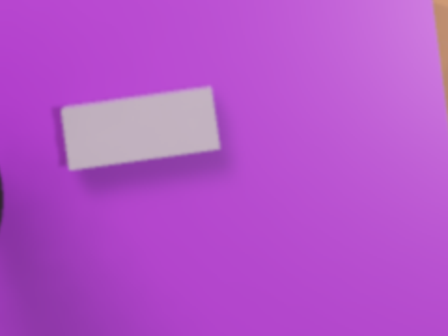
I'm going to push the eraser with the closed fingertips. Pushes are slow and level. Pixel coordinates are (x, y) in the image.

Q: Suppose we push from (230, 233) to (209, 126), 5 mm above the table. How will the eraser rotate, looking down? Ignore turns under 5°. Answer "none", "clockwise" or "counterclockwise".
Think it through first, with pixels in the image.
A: In the image, it goes mostly up.
The center of mass is at (141, 127).
The push's line passes right of the center of mass.
Pushing up, right of the center of mass, turns it counterclockwise.
Answer: counterclockwise
